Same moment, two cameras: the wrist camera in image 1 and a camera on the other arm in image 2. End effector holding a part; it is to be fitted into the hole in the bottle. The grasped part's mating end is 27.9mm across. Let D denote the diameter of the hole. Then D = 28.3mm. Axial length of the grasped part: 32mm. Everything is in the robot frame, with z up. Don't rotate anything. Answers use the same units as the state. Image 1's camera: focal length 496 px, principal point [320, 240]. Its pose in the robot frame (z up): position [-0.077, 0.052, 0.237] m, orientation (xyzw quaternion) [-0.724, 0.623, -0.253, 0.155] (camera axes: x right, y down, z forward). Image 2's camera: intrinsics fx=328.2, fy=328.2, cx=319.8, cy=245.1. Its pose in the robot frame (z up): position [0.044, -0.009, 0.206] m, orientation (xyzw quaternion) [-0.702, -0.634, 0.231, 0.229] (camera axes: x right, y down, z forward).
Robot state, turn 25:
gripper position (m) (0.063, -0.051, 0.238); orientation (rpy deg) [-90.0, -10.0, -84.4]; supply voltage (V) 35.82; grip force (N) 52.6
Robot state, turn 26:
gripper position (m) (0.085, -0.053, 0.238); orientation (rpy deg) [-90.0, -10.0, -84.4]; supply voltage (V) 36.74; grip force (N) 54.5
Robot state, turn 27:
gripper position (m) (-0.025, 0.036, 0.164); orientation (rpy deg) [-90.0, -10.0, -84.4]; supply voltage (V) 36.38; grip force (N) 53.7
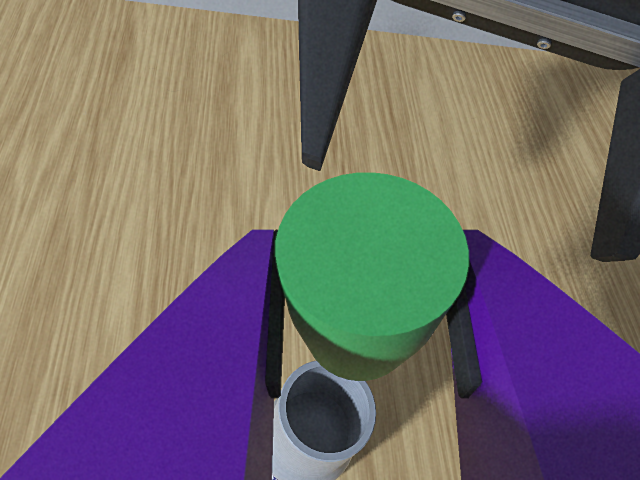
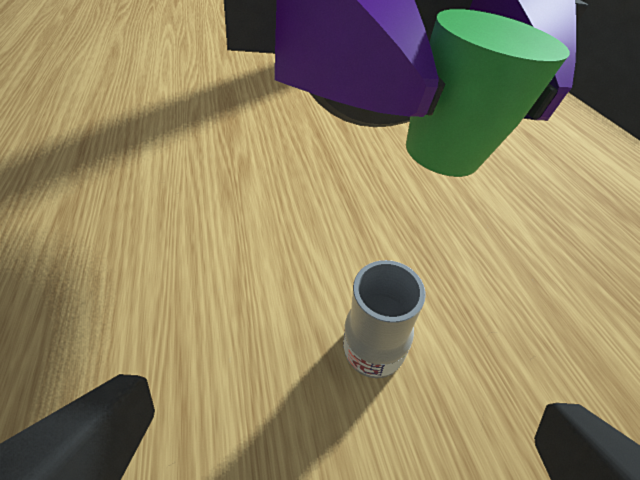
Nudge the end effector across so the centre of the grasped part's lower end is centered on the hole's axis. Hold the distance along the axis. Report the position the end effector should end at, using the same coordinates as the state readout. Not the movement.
(-0.022, 0.029, 0.164)

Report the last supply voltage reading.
36.38 V

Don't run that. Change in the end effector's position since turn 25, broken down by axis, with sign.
(-0.088, 0.087, -0.074)
